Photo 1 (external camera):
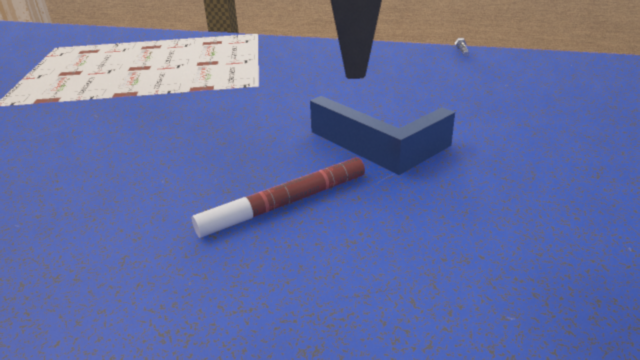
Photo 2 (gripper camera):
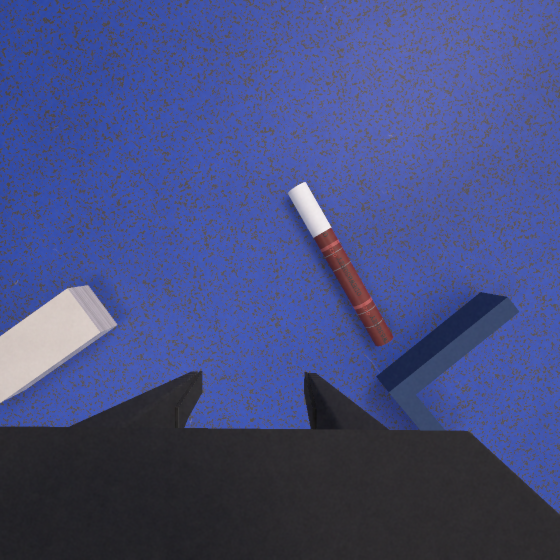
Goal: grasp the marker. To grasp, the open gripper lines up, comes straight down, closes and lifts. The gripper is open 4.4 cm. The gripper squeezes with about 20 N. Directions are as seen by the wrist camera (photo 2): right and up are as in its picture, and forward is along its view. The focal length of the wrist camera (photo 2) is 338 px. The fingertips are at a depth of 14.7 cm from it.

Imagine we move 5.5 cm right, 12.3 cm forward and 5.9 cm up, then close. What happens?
It's held firmly, and lifts cleanly.

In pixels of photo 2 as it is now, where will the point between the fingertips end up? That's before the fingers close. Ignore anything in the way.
[334, 261]

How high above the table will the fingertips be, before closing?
0.6 cm

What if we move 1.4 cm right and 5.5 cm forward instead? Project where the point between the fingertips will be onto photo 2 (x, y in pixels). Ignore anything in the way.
[283, 354]

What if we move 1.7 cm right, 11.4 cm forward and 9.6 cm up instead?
[286, 212]

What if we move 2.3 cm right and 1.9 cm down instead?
[307, 425]

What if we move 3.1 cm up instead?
[253, 310]

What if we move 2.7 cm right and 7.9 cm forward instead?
[303, 346]

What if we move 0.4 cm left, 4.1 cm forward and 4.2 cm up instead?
[252, 283]

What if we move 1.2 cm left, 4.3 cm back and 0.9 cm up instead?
[203, 396]

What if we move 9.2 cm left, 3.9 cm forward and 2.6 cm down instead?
[92, 407]
